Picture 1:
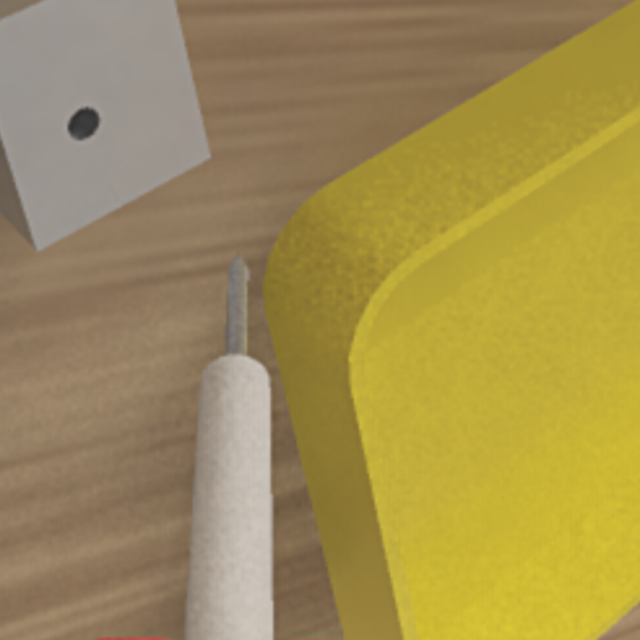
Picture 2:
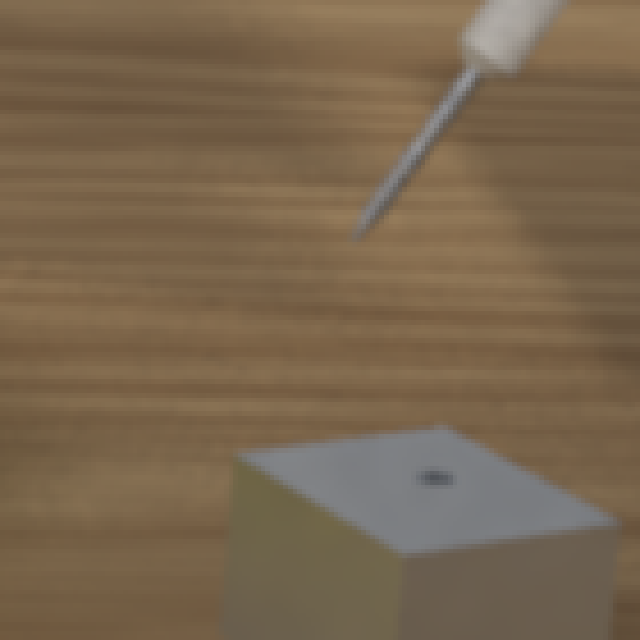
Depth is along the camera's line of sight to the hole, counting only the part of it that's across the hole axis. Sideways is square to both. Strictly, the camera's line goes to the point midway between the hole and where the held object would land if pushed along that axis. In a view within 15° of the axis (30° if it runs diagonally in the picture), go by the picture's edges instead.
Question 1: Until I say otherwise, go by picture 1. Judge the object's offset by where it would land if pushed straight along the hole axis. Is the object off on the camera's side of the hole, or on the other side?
the other side
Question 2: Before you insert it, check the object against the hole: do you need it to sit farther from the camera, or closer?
Closer
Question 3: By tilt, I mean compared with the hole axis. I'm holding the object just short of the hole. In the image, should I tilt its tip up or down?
Down
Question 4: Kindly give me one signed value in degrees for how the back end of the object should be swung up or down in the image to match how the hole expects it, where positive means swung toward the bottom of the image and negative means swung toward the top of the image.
-25°
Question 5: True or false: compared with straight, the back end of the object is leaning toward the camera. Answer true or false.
true
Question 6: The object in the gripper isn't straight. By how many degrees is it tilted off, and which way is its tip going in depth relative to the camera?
24°, tip away from the camera
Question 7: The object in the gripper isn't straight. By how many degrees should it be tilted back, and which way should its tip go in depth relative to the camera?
24°, tip toward the camera
